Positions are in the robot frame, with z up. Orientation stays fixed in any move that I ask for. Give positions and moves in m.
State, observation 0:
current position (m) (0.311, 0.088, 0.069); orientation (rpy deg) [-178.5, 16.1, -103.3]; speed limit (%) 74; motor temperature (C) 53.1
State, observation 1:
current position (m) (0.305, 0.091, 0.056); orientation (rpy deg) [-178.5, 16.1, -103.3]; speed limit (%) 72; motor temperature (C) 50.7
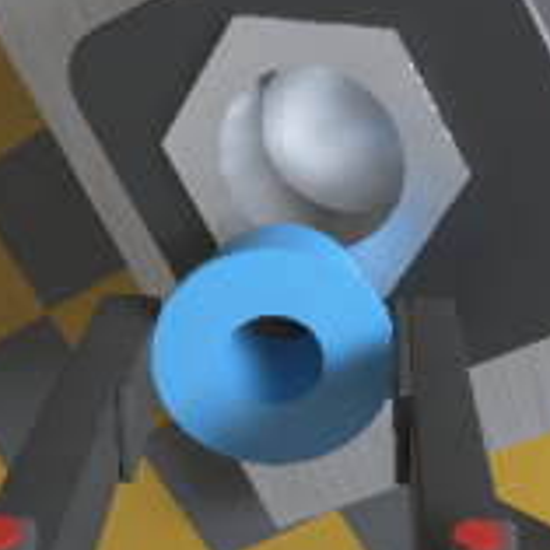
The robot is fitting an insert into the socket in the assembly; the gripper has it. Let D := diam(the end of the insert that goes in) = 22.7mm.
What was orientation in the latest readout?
[-178.5, 16.1, -103.3]
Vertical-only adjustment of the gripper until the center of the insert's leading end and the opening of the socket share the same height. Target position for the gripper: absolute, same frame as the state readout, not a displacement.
(0.305, 0.091, 0.053)
